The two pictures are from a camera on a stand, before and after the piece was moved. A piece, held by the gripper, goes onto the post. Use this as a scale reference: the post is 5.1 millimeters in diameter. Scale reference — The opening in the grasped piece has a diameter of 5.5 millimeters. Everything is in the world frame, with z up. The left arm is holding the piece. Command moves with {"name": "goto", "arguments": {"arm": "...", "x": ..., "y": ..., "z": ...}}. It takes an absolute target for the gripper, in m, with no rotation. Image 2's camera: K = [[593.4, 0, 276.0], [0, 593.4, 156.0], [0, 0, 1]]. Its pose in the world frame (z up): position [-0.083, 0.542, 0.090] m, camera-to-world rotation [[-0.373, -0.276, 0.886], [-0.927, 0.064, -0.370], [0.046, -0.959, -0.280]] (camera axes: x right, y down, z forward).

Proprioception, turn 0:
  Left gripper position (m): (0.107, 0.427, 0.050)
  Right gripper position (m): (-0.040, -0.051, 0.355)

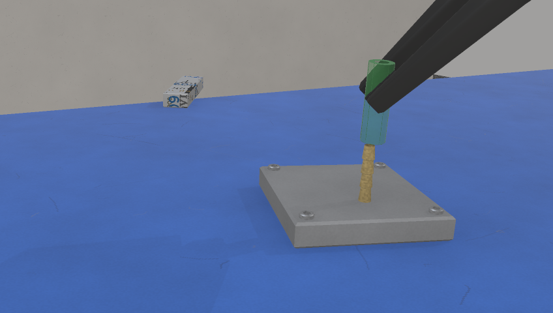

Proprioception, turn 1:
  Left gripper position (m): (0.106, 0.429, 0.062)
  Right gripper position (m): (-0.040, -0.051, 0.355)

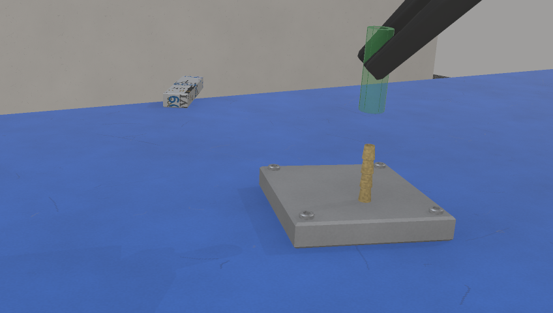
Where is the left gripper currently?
(0.106, 0.429, 0.062)

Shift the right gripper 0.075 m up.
{"name": "goto", "arguments": {"arm": "right", "x": -0.040, "y": -0.051, "z": 0.430}}
